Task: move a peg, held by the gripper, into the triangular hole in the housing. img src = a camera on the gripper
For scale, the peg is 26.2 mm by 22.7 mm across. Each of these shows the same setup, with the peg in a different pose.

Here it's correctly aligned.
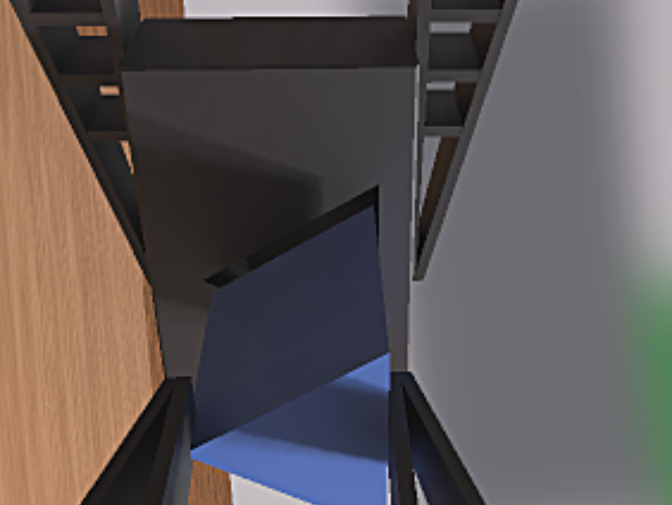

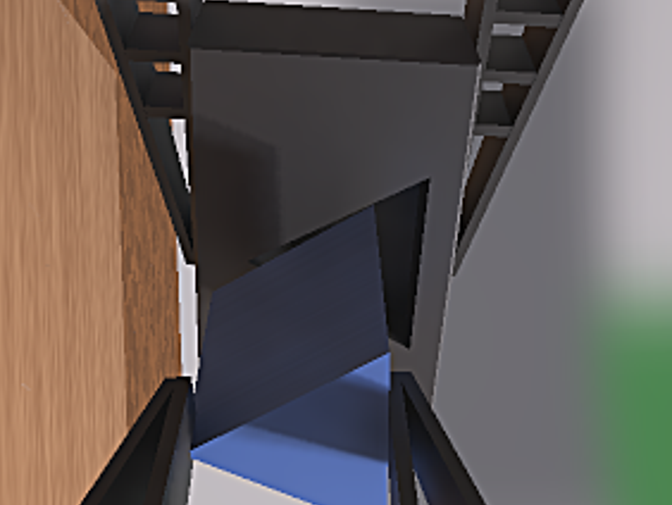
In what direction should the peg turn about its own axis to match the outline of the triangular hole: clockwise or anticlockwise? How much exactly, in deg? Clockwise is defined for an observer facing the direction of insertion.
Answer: 4.1 degrees clockwise
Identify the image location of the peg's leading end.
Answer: (320, 289)
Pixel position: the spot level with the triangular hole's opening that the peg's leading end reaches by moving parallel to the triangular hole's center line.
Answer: (320, 268)

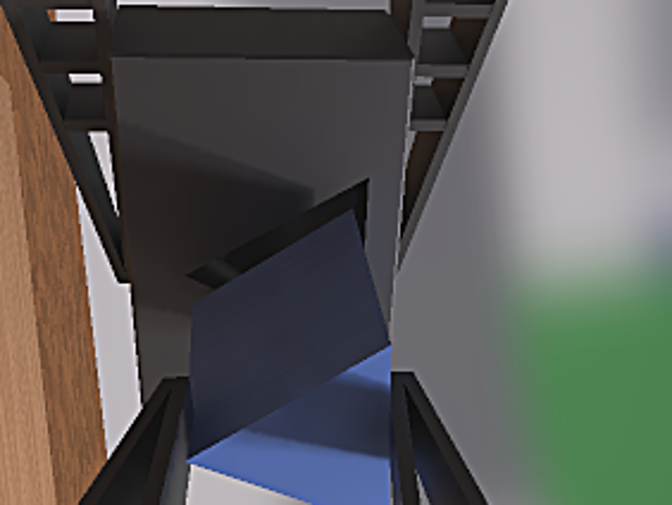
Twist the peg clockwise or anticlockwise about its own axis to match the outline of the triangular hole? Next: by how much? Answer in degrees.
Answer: 3.3 degrees clockwise
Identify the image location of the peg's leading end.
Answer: (300, 296)
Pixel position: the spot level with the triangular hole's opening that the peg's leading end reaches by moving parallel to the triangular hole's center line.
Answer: (299, 287)

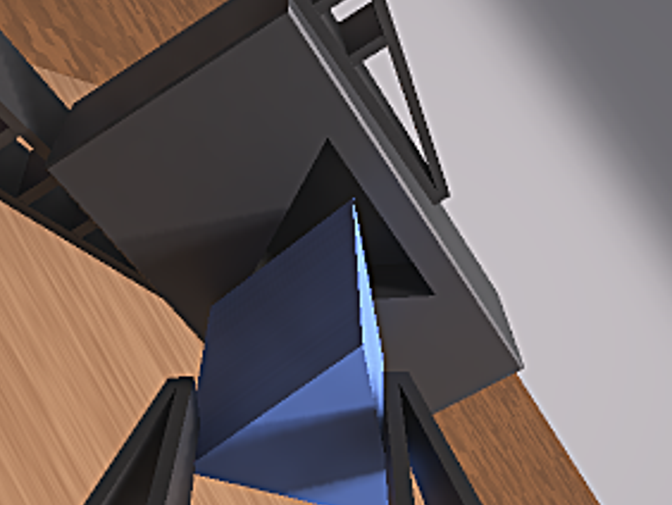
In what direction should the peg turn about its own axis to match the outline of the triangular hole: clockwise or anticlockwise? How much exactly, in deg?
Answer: 22.2 degrees anticlockwise
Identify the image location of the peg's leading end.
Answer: (315, 290)
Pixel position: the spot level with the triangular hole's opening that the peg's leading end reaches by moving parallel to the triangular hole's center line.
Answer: (315, 285)

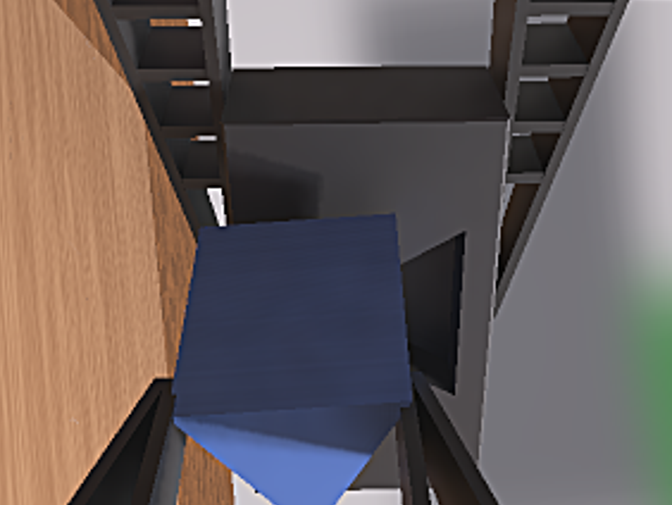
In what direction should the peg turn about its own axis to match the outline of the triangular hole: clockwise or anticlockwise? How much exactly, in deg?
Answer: 25.9 degrees anticlockwise
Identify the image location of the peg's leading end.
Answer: (304, 265)
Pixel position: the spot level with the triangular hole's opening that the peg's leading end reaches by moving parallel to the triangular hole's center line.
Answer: (304, 254)

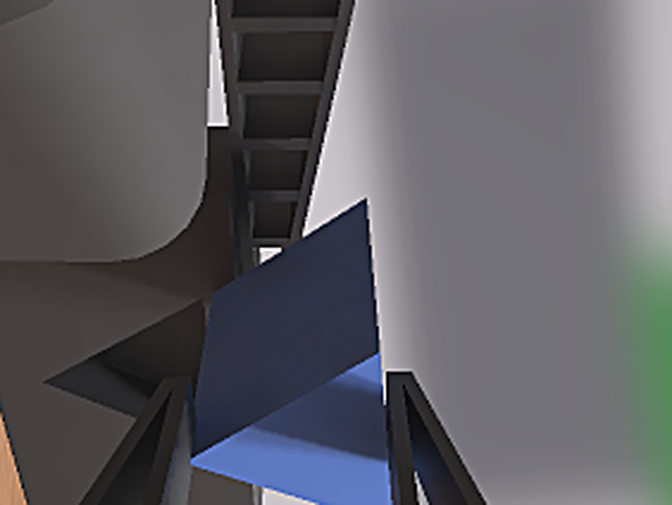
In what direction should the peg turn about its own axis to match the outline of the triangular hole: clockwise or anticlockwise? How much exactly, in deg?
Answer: 4.4 degrees clockwise
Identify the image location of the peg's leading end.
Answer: (319, 284)
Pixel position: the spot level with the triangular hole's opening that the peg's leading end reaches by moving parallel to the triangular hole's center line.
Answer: (319, 284)

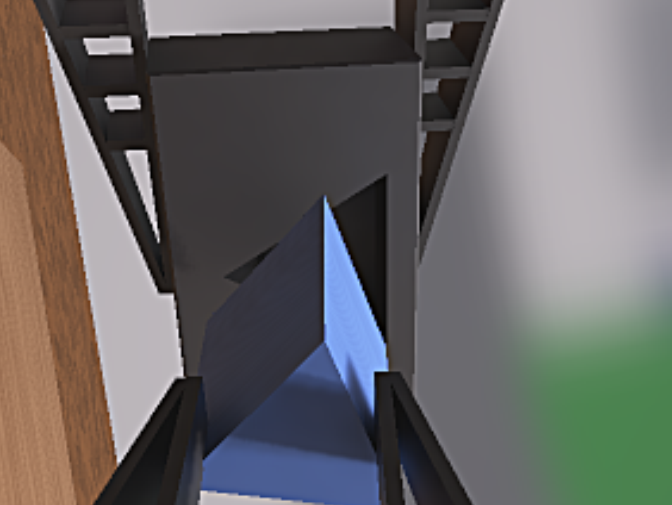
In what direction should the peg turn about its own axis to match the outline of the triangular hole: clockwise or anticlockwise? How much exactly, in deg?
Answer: 18.8 degrees clockwise
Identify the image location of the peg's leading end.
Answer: (305, 290)
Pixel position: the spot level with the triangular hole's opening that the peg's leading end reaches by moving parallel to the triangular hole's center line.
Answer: (296, 257)

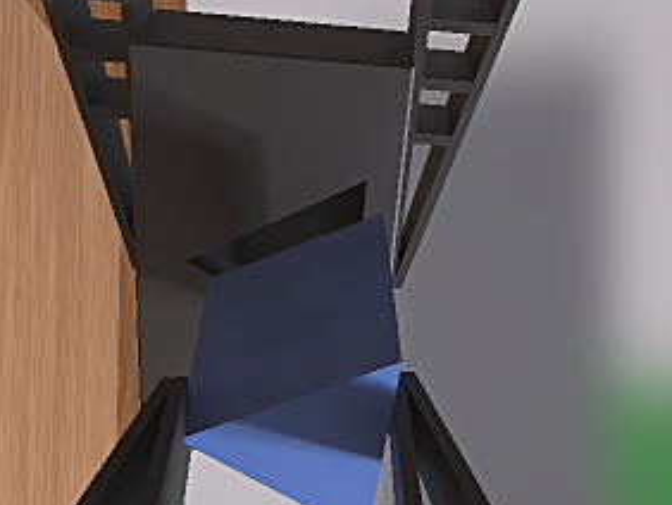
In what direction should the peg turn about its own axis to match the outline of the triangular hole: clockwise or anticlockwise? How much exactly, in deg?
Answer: 2.9 degrees anticlockwise
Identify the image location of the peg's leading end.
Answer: (316, 289)
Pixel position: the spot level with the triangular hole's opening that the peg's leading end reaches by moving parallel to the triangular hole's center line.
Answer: (318, 268)
